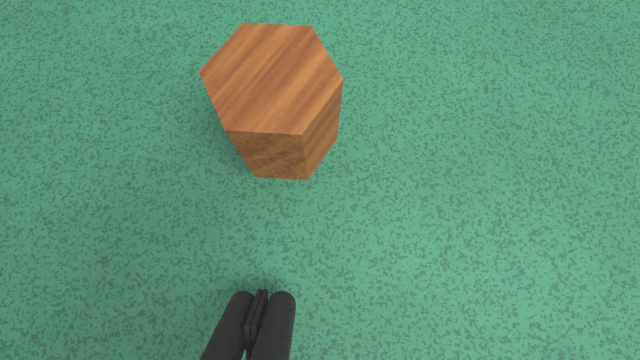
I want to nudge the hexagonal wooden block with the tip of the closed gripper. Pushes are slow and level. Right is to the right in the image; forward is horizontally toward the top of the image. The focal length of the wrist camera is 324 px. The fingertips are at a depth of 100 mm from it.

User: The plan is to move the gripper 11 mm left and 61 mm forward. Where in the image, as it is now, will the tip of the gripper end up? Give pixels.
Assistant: [243, 125]

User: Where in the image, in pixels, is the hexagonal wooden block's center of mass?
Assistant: [279, 111]

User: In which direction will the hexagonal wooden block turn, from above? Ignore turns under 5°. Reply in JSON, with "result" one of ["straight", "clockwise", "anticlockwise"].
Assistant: {"result": "clockwise"}

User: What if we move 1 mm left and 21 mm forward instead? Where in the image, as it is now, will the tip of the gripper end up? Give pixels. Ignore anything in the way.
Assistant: [265, 233]

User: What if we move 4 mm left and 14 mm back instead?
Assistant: [246, 353]
